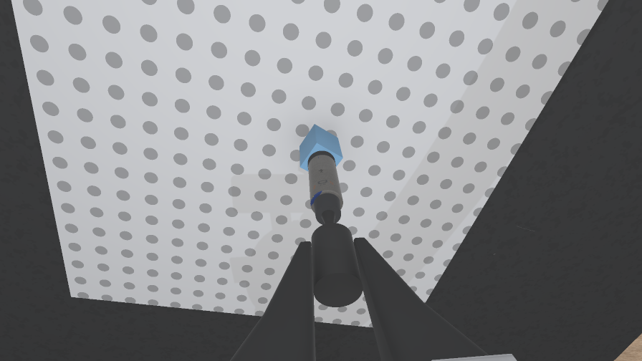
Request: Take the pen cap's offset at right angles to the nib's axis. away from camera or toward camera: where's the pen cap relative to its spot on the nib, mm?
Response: toward camera, 2.3 mm
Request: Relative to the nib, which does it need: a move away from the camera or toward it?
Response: away
